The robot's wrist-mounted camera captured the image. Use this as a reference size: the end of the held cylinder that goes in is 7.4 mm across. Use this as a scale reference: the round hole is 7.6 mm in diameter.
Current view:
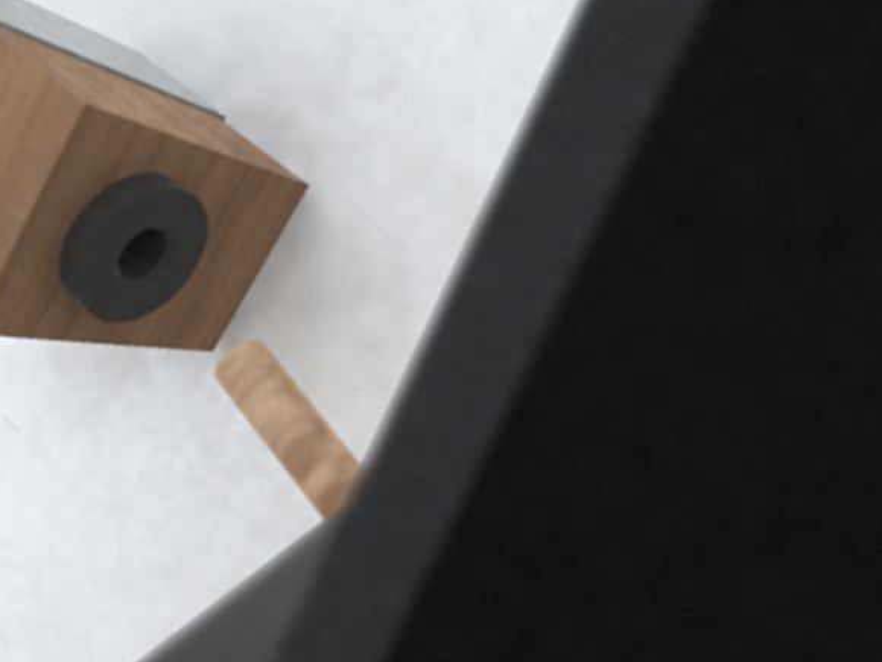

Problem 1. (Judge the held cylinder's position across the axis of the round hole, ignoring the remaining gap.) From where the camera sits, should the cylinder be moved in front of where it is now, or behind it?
in front

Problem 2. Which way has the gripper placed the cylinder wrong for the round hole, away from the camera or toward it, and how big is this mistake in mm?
Away from the camera, 2 mm.

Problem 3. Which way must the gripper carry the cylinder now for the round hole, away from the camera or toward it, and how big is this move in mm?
Toward the camera, 2 mm.

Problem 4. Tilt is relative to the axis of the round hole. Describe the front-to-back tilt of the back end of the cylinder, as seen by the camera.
Leaning toward the camera

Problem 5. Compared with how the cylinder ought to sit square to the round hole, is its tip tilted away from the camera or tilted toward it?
Away from the camera

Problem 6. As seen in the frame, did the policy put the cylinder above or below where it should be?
Below

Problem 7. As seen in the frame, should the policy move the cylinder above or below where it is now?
Above

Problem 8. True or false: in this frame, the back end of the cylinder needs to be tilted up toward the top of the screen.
True
